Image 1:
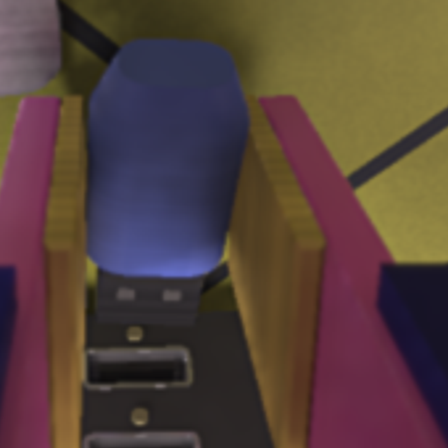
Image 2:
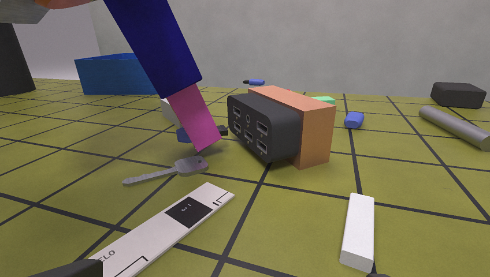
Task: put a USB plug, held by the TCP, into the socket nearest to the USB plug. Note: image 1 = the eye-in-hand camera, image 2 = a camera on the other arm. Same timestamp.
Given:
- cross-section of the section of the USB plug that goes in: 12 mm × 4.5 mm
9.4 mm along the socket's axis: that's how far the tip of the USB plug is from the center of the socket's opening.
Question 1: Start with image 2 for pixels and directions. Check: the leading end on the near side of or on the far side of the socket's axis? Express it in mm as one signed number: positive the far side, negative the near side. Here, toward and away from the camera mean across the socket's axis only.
1.2
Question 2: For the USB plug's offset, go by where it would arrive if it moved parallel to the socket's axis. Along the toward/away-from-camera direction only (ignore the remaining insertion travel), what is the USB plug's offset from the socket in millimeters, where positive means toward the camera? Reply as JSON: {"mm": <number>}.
{"mm": -1.2}
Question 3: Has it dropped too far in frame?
Yes
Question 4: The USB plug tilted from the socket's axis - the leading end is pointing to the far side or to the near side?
near side
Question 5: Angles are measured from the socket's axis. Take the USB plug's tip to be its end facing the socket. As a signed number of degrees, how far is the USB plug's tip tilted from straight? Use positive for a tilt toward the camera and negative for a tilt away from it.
+2°
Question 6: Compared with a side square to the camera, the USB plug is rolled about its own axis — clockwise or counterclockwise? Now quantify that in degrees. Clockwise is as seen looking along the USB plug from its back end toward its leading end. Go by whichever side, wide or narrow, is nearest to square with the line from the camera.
Hard to tell from this view: probably between 26 deg clockwise and 5 deg counterclockwise. A closer look or another angle would help.
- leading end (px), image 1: (144, 310)
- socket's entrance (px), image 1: (136, 367)
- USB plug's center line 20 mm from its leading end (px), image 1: (159, 192)
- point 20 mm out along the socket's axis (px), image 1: (139, 256)
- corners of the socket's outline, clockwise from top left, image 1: (86, 352), (185, 350), (188, 382), (86, 385)
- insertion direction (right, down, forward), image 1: [0.00, 0.73, 0.68]
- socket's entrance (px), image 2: (237, 127)
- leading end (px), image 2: (225, 130)
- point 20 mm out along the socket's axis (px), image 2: (213, 131)
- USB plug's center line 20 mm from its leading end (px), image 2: (200, 132)
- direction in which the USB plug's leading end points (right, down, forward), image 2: [0.93, -0.12, 0.35]
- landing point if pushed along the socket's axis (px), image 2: (236, 128)
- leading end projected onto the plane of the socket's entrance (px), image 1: (143, 359)
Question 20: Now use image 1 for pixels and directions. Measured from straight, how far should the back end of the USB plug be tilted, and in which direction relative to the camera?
2°, away from the camera
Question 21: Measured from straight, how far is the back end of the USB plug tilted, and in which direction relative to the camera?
2°, toward the camera
